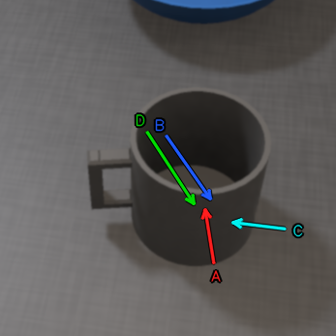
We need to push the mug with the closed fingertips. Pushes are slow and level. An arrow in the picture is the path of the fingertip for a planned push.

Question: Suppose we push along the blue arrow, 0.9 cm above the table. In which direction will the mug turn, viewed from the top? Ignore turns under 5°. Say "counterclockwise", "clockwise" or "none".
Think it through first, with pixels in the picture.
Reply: The push goes from (166, 136) to (210, 198).
In the picture, it goes mostly down.
The center of mass is at (186, 184). Projected to the push's height, it's at (184, 206).
The push's line passes right of the center of mass.
Pushing down, right of the center of mass, turns it clockwise.
Answer: clockwise
